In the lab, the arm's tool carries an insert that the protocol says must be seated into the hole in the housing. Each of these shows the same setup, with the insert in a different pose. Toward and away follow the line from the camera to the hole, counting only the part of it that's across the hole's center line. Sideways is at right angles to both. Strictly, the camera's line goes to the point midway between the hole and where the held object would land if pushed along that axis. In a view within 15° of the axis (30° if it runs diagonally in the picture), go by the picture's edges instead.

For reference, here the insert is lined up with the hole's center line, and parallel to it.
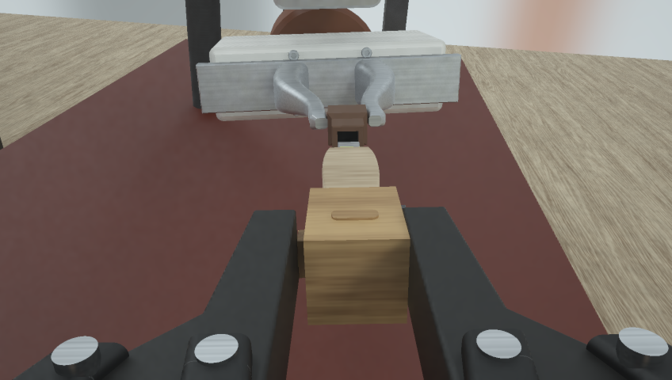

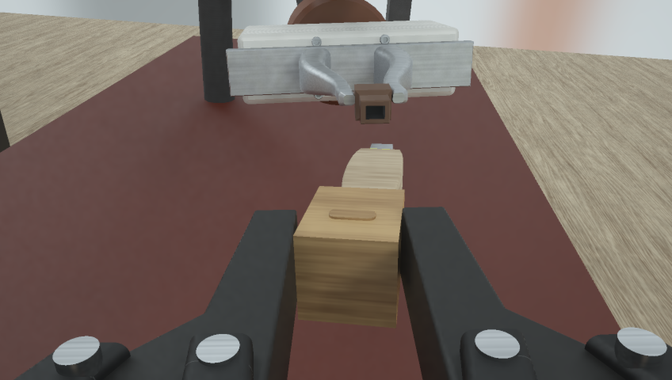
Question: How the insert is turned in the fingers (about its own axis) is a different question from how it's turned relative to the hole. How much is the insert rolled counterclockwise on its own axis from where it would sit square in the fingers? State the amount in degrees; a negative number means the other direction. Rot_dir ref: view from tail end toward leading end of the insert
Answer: 0
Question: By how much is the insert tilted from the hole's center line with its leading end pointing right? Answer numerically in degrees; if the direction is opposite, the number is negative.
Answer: 9

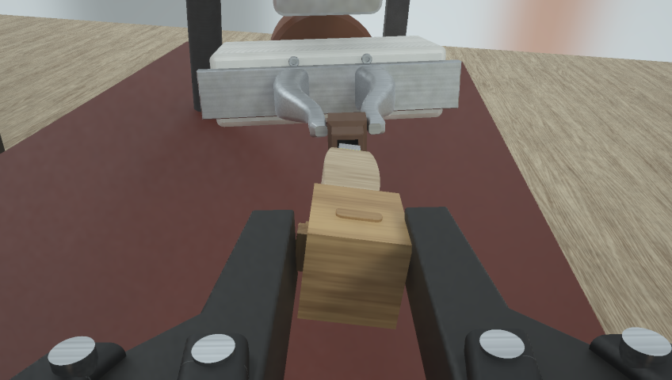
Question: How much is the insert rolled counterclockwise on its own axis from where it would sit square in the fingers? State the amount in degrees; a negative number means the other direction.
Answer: -9
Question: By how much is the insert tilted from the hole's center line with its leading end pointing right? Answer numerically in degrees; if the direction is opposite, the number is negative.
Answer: 0

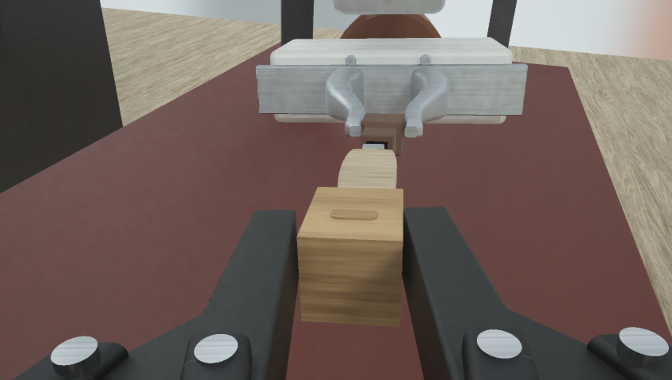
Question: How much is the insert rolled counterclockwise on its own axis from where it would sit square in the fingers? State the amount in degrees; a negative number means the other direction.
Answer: 0
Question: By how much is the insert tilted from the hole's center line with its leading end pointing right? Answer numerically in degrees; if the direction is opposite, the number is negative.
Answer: -4

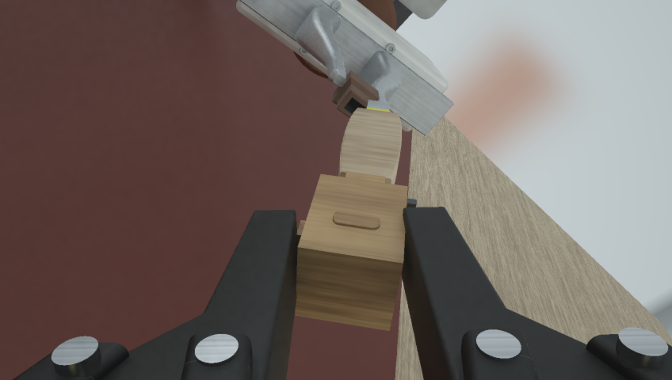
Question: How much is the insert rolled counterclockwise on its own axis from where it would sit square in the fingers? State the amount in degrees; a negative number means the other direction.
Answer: -5
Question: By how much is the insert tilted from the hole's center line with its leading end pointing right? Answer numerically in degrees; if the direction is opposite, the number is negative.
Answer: 7

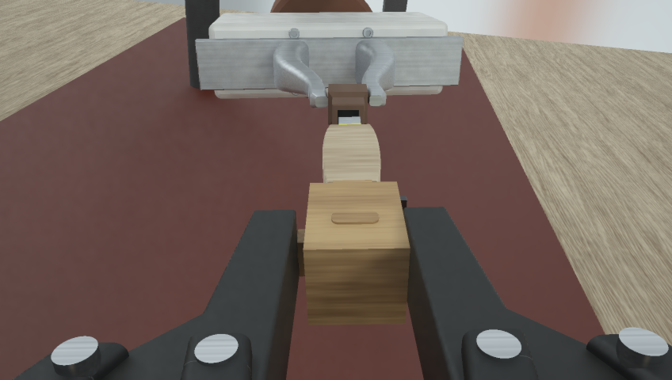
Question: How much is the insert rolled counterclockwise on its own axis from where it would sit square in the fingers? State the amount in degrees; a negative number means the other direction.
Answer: 0
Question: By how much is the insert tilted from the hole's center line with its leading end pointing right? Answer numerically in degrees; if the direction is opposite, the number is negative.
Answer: 1

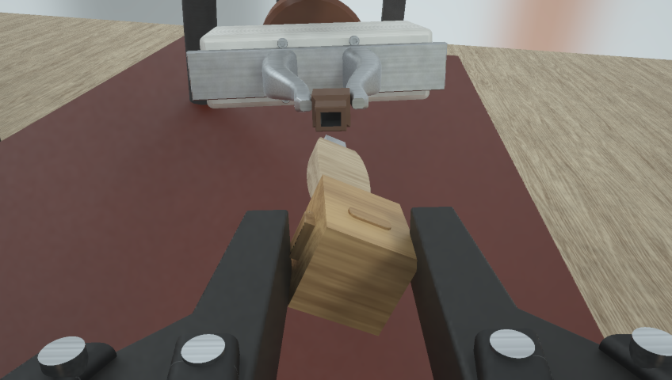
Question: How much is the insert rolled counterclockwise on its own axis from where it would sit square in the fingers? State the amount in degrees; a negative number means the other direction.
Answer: -25
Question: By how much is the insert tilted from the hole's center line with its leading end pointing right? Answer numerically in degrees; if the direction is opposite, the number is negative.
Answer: -3

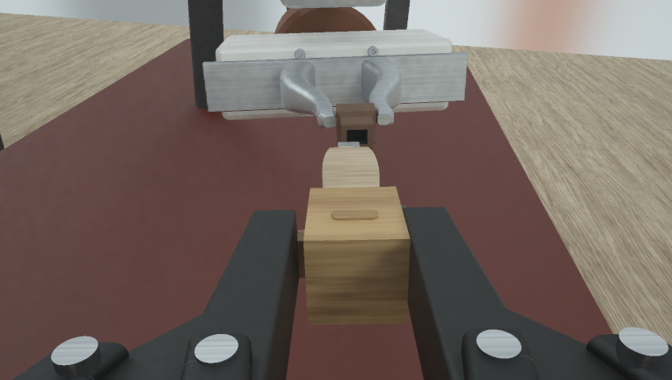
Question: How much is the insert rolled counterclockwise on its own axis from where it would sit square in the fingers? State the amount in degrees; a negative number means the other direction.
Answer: 0
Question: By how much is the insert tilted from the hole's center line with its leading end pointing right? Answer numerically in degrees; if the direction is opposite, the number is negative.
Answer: 0
